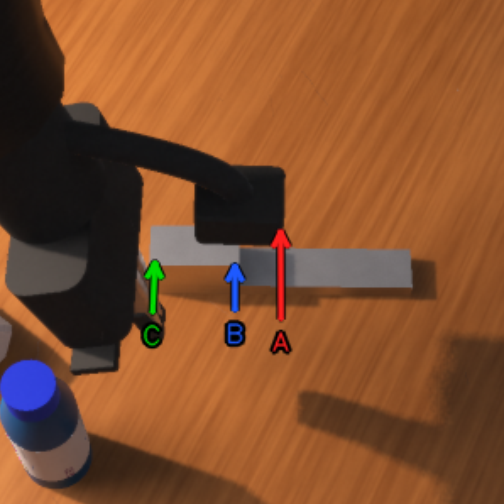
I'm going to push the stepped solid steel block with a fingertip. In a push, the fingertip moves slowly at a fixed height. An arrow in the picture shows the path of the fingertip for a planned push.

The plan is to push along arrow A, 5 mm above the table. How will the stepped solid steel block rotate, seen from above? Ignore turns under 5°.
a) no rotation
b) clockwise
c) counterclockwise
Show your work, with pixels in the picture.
The push goes from [281, 318] to [280, 232].
In the picture, it goes mostly up.
The center of mass is at [245, 264]. Projected to the push's height, it's at [244, 271].
The push's line passes right of the center of mass.
Pushing up, right of the center of mass, turns it counterclockwise.
Answer: c
